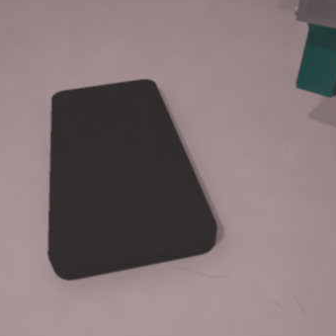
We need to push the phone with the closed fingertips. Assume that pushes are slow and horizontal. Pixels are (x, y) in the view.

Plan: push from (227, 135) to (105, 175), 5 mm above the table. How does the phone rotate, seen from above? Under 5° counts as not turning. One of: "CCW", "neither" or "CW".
CW
